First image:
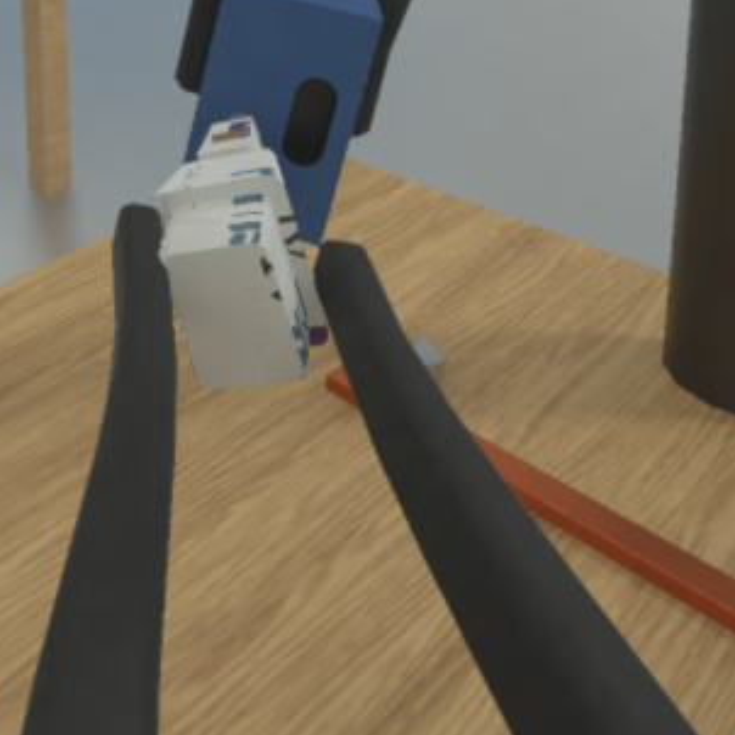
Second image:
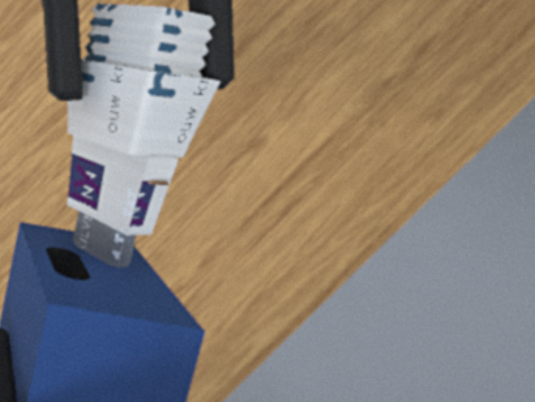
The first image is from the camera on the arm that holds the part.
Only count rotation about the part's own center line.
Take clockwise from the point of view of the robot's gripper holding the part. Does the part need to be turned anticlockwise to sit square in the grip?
no
